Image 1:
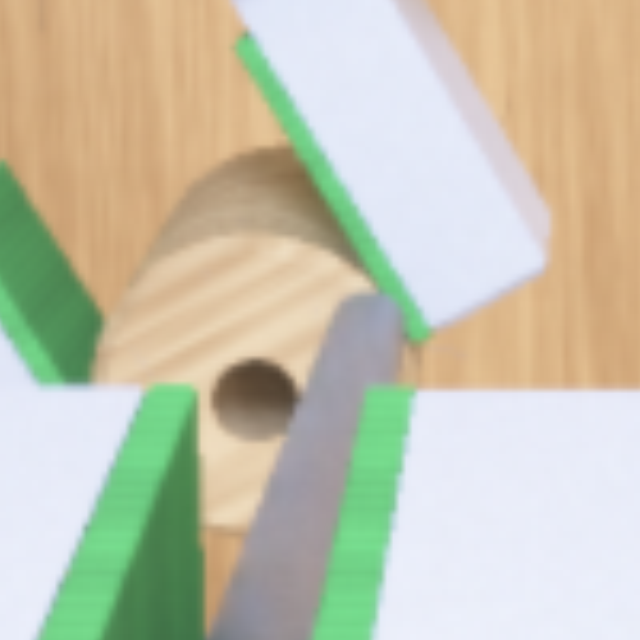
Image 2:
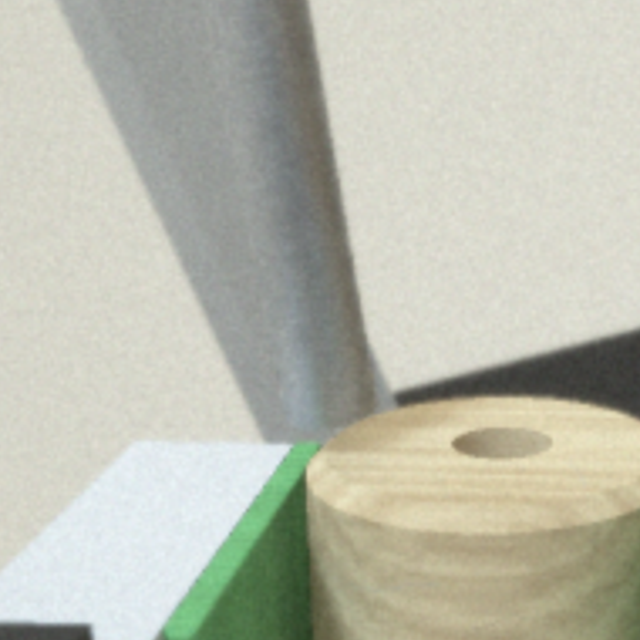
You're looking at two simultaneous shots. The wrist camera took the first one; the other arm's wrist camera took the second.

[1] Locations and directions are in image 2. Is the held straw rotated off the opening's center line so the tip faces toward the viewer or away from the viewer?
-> Away

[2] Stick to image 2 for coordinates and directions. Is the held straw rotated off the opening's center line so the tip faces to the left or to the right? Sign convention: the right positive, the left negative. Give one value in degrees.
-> 7

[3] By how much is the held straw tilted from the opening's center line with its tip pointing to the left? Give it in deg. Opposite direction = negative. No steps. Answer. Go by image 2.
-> -7

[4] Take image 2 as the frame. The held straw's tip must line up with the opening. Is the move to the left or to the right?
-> Right

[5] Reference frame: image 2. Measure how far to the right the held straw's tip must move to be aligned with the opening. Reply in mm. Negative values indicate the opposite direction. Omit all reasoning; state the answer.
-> 12.8

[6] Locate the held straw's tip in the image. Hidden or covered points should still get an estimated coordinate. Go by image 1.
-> [368, 328]

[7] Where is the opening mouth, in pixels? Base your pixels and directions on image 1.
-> [255, 400]

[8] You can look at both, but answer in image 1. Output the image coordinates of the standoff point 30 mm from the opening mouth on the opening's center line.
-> [216, 512]

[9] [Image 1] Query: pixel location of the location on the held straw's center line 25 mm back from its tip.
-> [358, 365]

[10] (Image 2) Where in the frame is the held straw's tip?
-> [332, 411]

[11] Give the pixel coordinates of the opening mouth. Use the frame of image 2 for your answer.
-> [502, 442]

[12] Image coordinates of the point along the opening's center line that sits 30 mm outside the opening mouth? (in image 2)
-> [500, 54]

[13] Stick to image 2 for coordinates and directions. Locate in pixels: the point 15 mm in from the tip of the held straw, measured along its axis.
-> [297, 223]

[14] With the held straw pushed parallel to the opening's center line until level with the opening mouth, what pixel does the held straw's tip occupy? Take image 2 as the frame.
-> [333, 444]

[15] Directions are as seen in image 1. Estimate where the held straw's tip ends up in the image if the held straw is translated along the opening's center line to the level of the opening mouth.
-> [370, 320]
